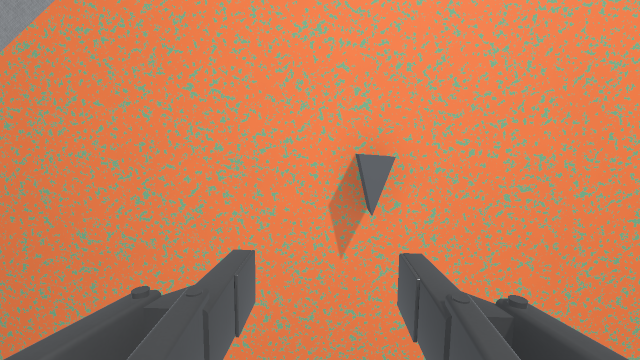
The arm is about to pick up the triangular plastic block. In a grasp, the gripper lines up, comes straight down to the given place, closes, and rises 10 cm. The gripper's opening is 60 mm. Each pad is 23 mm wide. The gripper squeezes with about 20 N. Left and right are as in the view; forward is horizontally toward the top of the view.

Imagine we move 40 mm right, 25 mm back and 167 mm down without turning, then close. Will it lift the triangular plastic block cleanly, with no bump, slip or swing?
No

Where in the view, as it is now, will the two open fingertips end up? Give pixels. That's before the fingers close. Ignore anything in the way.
(337, 227) and (398, 228)

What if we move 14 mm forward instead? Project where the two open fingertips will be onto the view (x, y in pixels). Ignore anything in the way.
(254, 243) and (399, 246)

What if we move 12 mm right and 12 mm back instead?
(283, 303) and (424, 306)

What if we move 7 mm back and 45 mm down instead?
(274, 253) and (379, 255)

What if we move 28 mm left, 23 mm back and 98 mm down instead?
(250, 247) and (329, 249)
